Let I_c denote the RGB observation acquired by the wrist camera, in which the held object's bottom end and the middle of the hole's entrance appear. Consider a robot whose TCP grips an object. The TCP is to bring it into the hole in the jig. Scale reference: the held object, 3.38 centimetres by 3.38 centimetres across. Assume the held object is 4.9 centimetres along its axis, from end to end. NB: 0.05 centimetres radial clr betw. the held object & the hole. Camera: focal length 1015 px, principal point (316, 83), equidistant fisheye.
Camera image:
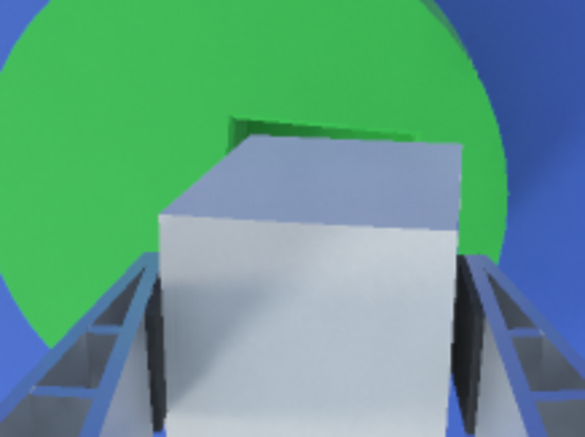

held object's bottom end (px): (352, 242)
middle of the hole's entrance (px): (317, 214)
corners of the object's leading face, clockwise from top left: (250, 135), (462, 144), (452, 344), (250, 331)
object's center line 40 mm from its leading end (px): (315, 333)
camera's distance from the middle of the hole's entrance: 19.9 cm
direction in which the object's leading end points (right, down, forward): [0.15, -0.13, 0.98]
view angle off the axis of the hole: 19°
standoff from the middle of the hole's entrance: 33.5 mm
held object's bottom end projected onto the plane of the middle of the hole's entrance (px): (359, 182)
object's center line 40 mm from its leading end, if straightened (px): (340, 351)
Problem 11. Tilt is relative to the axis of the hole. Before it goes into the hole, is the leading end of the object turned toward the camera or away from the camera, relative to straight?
away
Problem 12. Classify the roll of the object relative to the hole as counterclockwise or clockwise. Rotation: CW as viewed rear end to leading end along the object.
counterclockwise
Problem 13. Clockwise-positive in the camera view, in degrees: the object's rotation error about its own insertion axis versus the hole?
-4°
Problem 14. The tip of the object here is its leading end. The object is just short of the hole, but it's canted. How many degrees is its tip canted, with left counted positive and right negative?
-5°
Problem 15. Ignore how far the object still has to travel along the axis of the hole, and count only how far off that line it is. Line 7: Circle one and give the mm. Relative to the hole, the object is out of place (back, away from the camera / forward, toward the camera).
Forward, toward the camera, 7.7 mm
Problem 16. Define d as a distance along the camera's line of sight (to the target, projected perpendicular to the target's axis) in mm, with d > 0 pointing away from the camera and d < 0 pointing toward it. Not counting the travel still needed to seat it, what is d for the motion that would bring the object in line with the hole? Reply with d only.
7.7
